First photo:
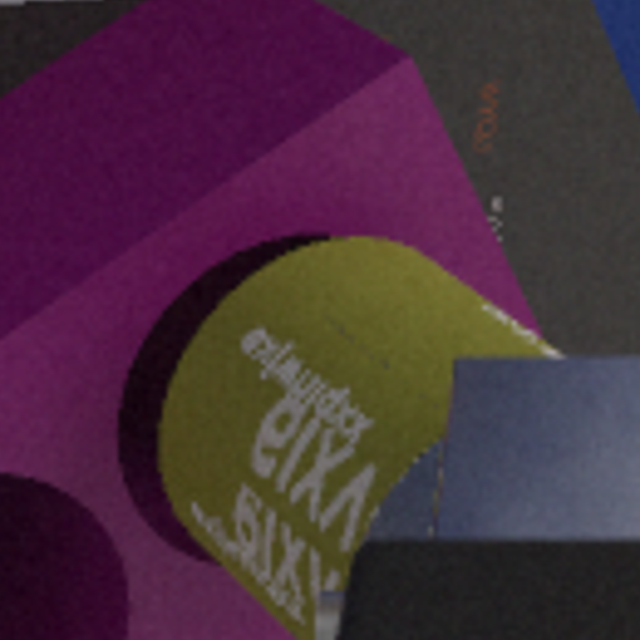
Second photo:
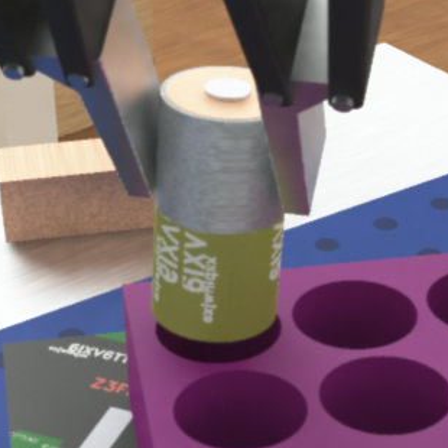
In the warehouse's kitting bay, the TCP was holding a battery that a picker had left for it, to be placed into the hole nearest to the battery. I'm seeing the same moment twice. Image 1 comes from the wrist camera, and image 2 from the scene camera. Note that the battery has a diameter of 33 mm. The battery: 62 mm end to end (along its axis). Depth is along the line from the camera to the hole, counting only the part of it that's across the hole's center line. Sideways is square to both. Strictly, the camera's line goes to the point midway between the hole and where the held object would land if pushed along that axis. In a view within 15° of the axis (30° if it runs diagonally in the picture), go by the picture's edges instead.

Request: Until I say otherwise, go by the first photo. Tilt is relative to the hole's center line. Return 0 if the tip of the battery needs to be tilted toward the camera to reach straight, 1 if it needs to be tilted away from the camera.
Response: 1
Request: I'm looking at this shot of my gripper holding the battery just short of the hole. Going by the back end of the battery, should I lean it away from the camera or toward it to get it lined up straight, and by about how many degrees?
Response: Toward the camera, 5°
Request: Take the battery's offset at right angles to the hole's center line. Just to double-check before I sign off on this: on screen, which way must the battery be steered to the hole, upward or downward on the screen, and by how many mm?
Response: Downward, 2.2 mm
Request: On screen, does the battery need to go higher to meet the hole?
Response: No
